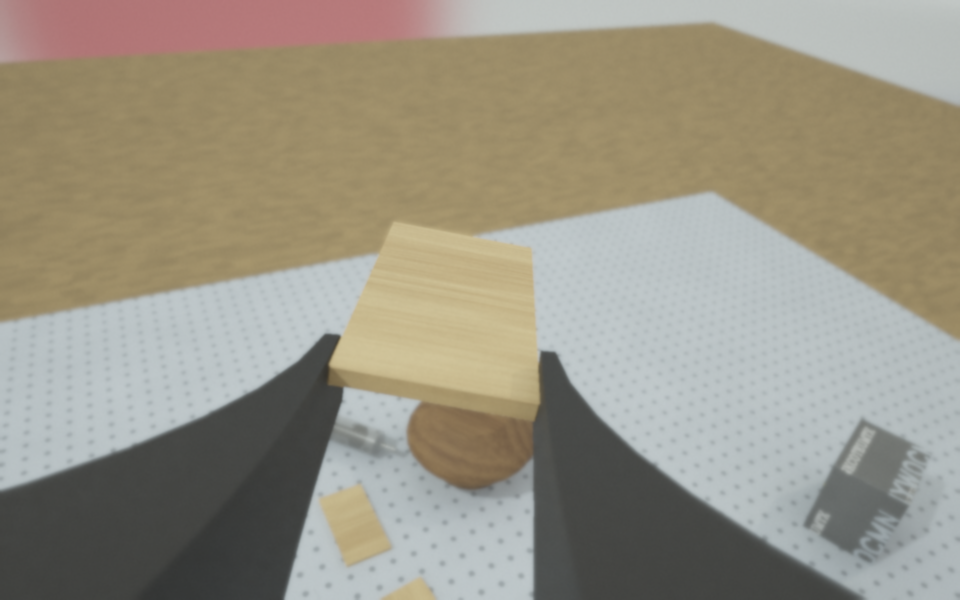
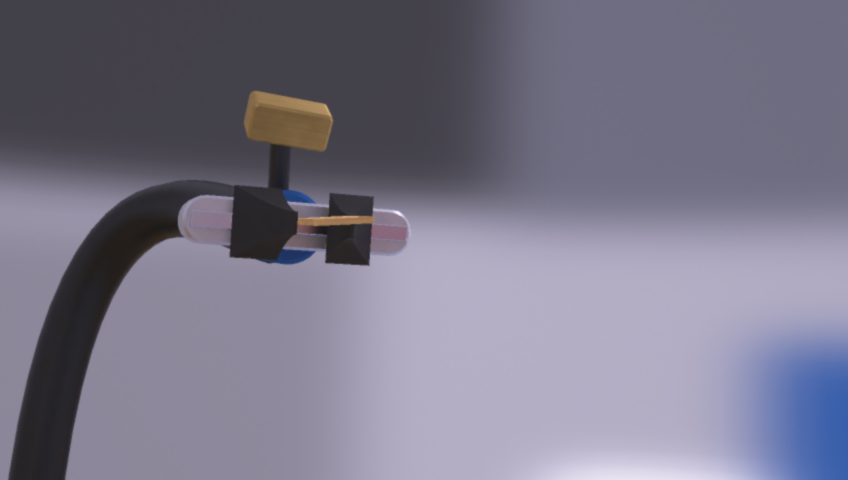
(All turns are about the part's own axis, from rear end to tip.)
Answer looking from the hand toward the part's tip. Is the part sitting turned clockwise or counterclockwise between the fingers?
clockwise

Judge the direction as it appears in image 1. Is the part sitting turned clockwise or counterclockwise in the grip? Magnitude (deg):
clockwise, 7°

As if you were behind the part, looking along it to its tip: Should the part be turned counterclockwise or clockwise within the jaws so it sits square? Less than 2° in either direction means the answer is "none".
counterclockwise

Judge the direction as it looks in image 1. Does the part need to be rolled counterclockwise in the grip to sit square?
yes

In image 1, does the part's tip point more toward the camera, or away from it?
away
